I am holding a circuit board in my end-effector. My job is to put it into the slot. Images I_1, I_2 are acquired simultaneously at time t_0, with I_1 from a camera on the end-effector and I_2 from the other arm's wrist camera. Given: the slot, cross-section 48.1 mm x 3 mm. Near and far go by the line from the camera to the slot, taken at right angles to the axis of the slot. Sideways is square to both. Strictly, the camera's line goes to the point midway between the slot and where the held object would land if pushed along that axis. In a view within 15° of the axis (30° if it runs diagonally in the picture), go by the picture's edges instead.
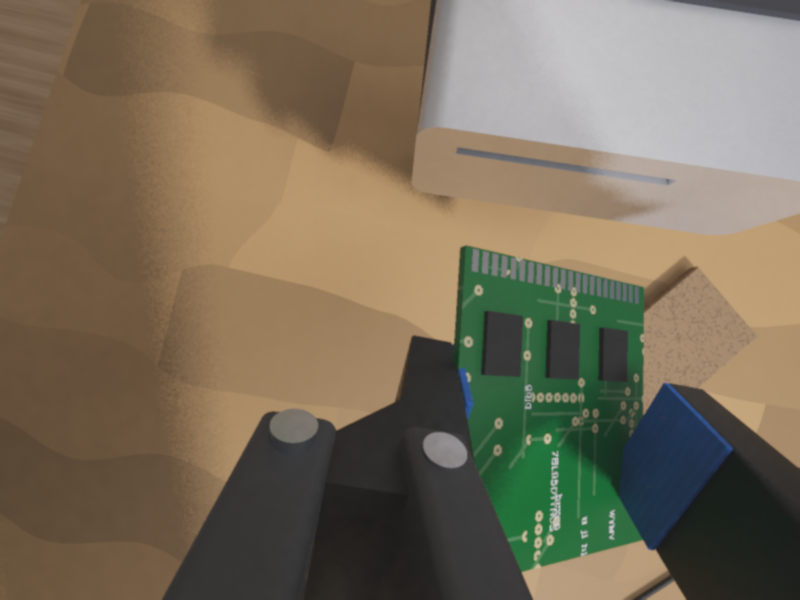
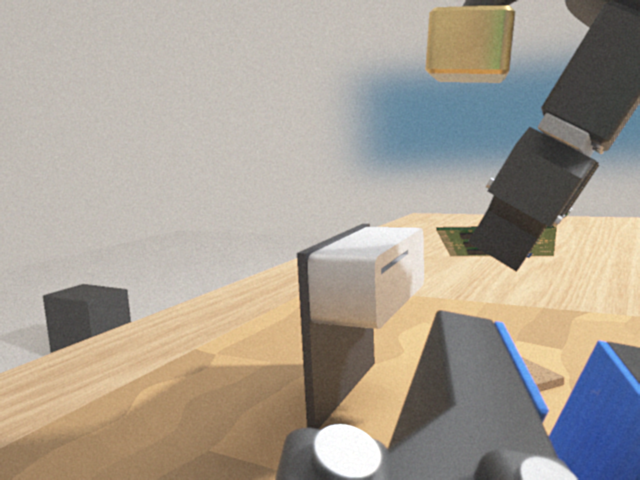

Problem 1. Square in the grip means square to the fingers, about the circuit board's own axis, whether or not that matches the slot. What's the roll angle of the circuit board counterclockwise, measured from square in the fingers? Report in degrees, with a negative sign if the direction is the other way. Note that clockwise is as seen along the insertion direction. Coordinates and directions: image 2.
-22

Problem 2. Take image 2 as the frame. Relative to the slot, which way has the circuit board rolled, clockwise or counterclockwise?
clockwise

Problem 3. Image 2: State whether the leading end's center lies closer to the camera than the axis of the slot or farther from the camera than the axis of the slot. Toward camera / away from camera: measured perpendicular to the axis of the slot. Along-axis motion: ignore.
closer

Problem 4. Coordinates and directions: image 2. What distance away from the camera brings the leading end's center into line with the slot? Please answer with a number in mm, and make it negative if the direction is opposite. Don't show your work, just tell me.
4

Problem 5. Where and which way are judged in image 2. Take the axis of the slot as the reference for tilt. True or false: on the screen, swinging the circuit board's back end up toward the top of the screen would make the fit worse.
True

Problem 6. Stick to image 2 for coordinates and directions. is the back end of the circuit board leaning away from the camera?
yes

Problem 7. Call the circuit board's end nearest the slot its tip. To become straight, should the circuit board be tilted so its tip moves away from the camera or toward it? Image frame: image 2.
It should be tilted so its tip moves away from the camera.
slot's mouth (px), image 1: (564, 166)
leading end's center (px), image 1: (564, 269)
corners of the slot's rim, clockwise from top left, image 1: (457, 147), (677, 180), (668, 185), (455, 153)
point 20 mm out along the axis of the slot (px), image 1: (555, 255)
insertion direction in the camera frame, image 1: [0.14, -0.99, 0.09]
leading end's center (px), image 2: (443, 242)
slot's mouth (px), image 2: (395, 260)
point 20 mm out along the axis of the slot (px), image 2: (434, 262)
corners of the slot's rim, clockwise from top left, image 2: (380, 268), (408, 248), (408, 254), (381, 274)
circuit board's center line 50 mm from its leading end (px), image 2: (553, 241)
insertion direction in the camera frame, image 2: [-0.91, -0.03, 0.41]
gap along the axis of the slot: 25 mm
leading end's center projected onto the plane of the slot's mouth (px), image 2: (394, 241)
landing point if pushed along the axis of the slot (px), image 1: (578, 141)

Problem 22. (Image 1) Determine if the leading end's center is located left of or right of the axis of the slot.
right
